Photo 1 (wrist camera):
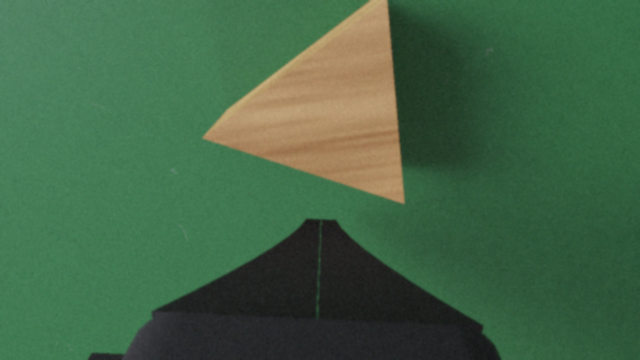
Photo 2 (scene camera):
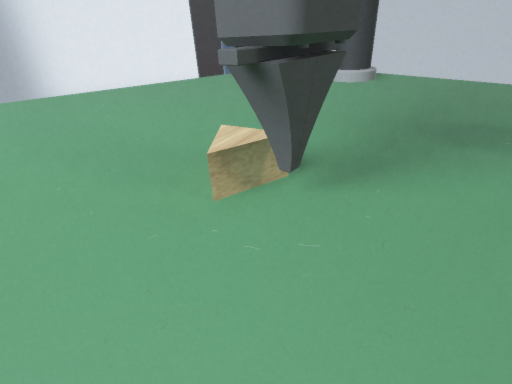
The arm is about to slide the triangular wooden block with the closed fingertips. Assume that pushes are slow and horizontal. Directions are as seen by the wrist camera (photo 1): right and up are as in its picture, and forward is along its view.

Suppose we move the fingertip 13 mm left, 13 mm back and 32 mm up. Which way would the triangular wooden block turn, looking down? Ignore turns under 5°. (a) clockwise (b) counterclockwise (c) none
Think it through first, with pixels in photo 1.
The push goes from (320, 228) to (277, 127).
In photo 1, it goes mostly up.
The center of mass is at (330, 105).
The push's line passes left of the center of mass.
Pushing up, left of the center of mass, turns it clockwise.
Answer: a

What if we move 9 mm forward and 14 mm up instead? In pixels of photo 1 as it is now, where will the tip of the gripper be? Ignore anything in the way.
(320, 184)
